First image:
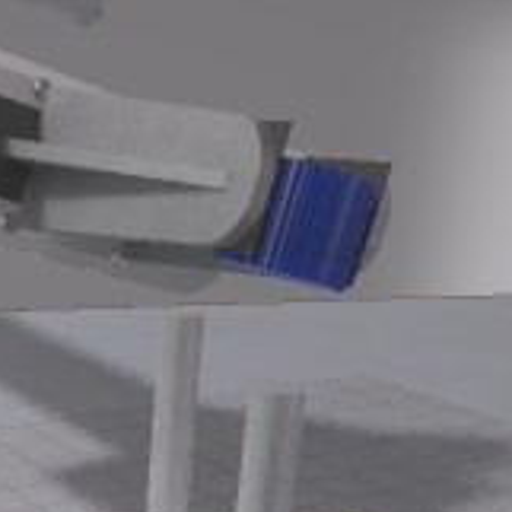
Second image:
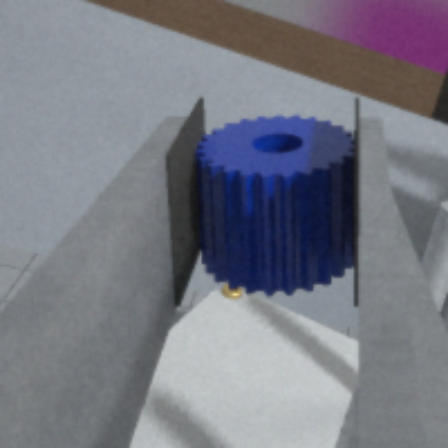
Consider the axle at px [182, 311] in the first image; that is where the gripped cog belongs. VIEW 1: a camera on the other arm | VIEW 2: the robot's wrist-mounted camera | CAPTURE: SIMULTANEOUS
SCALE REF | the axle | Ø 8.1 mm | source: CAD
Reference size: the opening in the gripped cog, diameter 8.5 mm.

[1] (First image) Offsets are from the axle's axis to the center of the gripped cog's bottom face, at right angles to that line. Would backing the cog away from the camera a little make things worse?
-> Yes
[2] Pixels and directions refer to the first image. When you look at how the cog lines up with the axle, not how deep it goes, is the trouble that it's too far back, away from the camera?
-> Yes
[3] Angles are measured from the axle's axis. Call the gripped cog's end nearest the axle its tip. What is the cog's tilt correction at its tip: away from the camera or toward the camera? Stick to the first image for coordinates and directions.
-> The tip needs 12° away from the camera.
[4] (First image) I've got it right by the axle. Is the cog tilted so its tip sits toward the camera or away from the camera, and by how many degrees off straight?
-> Tip toward the camera, 12°
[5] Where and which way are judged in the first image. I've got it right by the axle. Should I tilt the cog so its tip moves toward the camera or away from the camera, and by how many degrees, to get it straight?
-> Tip away from the camera, 12°
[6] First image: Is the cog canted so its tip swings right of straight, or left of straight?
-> Left
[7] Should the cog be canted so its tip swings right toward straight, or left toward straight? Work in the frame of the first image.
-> Right
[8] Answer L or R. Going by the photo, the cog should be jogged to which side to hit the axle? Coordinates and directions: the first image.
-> L
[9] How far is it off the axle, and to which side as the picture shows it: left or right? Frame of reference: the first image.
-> 17 mm to the right
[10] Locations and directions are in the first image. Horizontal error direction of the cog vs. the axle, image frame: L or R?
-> R
